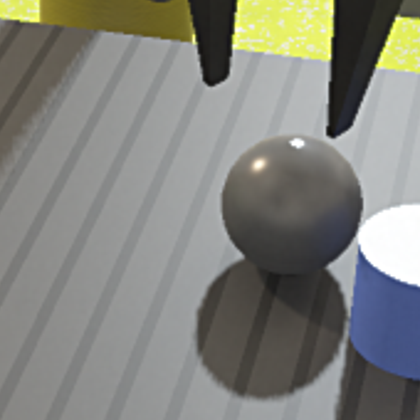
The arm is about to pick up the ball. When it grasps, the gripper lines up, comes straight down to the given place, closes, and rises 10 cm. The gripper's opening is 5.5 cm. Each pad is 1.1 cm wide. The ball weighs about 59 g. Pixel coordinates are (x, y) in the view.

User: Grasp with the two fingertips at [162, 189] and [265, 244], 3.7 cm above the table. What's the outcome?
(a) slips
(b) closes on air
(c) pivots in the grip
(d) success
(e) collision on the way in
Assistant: b
